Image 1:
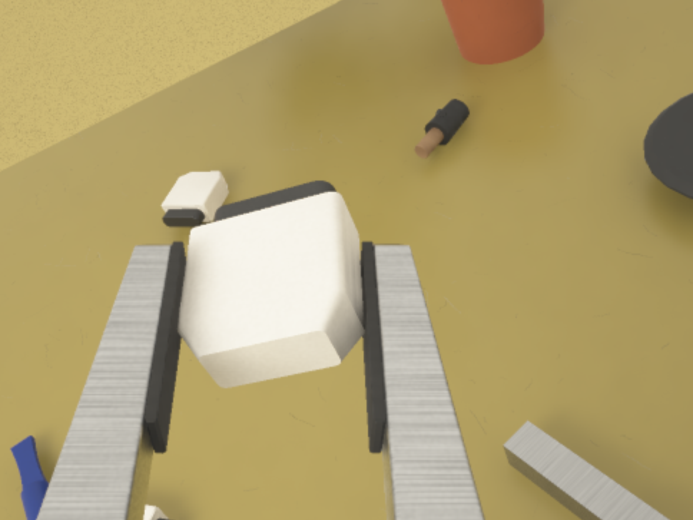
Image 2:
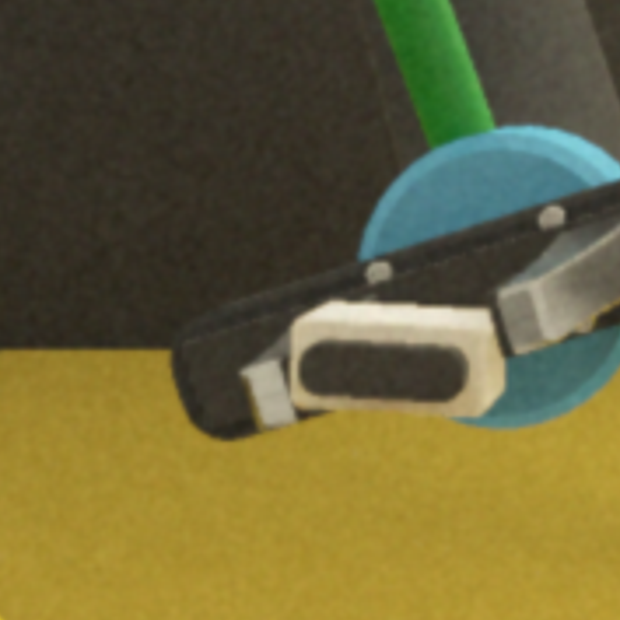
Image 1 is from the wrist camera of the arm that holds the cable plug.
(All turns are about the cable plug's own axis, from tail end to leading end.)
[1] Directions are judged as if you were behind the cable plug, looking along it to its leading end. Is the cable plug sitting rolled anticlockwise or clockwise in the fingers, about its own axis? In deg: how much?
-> Anticlockwise, 20°
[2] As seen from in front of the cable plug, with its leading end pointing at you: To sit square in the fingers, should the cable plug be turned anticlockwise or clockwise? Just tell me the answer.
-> Anticlockwise
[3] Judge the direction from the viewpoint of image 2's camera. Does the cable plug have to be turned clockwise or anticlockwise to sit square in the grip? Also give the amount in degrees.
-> Anticlockwise, 20°
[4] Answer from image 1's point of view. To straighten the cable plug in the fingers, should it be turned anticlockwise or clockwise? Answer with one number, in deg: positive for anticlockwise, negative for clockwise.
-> -20
